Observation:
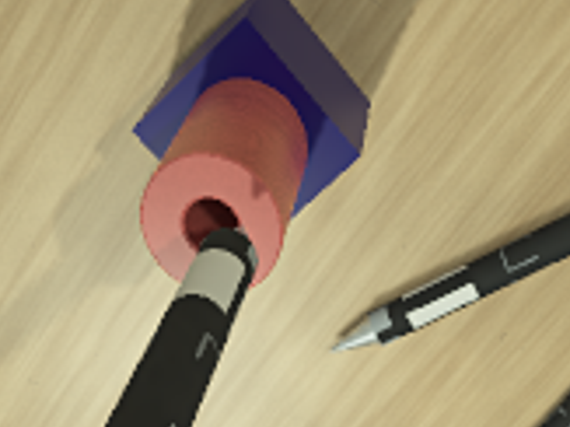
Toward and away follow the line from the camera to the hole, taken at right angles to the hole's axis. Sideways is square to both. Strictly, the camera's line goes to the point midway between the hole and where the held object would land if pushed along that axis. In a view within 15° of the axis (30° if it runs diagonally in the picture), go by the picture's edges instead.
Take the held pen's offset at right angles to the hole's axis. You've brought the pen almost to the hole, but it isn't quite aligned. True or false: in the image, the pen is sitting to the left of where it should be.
False

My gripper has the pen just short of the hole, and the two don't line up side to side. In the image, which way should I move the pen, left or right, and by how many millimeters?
Left, 4.5 mm

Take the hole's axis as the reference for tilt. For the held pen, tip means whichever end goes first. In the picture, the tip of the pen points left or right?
right

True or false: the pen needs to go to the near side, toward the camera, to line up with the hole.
False
